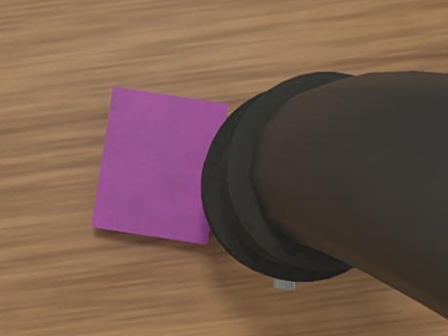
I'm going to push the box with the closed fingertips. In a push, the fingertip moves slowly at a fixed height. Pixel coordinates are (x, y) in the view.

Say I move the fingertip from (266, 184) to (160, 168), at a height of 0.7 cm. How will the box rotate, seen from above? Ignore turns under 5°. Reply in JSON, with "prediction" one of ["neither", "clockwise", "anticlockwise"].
{"prediction": "neither"}
